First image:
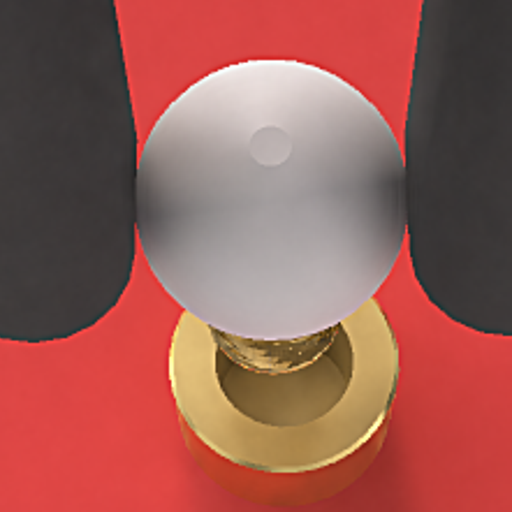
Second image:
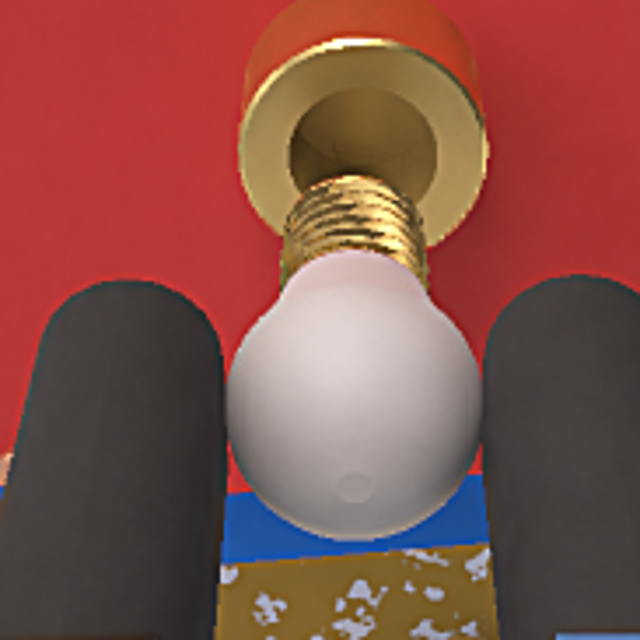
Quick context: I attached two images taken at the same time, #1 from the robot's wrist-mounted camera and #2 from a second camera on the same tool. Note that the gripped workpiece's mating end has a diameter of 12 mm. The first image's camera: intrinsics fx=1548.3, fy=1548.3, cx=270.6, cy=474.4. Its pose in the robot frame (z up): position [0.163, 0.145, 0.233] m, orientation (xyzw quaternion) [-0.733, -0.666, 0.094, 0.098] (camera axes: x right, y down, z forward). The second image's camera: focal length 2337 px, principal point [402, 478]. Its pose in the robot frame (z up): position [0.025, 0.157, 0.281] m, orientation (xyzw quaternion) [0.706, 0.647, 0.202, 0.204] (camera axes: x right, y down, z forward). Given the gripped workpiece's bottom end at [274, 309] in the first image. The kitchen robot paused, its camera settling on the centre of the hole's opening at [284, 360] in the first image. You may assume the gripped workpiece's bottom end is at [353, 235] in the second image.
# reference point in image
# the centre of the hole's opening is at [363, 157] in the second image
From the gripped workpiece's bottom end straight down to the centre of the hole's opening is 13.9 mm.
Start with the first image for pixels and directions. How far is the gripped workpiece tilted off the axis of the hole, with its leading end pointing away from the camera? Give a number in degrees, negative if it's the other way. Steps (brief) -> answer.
Leading end at [274, 309]
30 mm back along its center line: [270, 171]
If it were straight, that would be at [271, 143]
The difference has a component of 27.4 px toward the camera
At about 13.57 px/mm, that's 27.4 / 13.57 = 2.0 mm
Its rear end leans asin(2.0 / 30) = 4° that way, so its leading end points away from the camera
Final answer: 4
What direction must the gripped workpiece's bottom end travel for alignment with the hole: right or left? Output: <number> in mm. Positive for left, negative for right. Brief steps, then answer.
Leading end at [274, 309], hole at [284, 360]
Gap along the axis ≈ 13.9 mm
Pushed straight in, it lands at [274, 364]
Its miss has a component of 9.3 px left
Scale that way ≈ 10.59 px/mm
Offset = 9.3 / 10.59 = 0.9 mm
Final answer: -0.9
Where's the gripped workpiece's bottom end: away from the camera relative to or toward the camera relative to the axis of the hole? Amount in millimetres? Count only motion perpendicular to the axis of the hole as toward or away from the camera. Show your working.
The first image: leading end at [274, 309], hole at [284, 360]
The second image: leading end at [353, 235], hole at [363, 157]
Let g be the gap along the axis, d the offset away from the first image's camera, and s the offset to the right in the first image
s ≈ -0.9 mm
In the first image it looks 4.3 mm out along the axis: 0.34 g + 0.94 d + 0.01 s = 4.3
In the second image it looks 6.3 mm out along the axis: 0.43 g - 0.9 d + 0.01 s = 6.3
Solving: g = 13.8 mm, d = -0.4 mm
Final answer: Toward, 0.4 mm
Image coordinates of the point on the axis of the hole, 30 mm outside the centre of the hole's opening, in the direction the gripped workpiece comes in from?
[284, 226]
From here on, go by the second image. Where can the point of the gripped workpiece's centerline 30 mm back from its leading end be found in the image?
[354, 453]
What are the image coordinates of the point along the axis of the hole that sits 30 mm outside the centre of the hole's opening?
[366, 328]
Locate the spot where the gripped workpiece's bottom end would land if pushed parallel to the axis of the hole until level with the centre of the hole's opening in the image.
[353, 161]
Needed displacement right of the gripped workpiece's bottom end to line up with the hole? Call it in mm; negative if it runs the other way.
0.9
